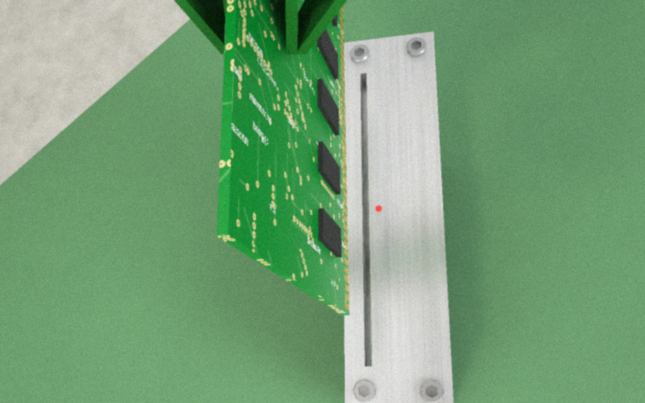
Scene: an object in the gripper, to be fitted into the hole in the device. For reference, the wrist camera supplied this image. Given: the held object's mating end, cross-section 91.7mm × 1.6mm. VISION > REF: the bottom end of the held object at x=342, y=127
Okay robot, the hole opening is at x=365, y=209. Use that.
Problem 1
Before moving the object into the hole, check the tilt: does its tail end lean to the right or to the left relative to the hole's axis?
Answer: left

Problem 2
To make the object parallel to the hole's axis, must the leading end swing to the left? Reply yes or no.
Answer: yes

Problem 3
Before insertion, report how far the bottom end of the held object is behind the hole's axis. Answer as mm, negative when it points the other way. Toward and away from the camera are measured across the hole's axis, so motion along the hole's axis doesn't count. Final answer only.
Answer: 7

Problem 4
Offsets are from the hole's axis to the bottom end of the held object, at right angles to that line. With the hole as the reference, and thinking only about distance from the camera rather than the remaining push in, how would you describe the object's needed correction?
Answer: Closer to the camera

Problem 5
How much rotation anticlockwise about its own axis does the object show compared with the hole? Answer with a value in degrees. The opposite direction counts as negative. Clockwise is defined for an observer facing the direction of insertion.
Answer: 1

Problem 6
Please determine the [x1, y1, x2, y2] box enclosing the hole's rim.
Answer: [360, 77, 371, 359]

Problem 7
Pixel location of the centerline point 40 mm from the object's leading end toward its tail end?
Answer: x=285, y=25

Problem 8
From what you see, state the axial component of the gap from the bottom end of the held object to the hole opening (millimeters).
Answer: 38 mm

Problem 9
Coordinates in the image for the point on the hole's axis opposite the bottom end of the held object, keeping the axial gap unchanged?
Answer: x=348, y=154

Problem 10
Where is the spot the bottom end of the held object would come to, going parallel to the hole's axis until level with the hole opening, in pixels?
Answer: x=360, y=186

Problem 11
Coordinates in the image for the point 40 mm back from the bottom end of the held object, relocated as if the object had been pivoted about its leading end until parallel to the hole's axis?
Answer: x=310, y=19

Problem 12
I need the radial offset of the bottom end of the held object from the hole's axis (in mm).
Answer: 8 mm
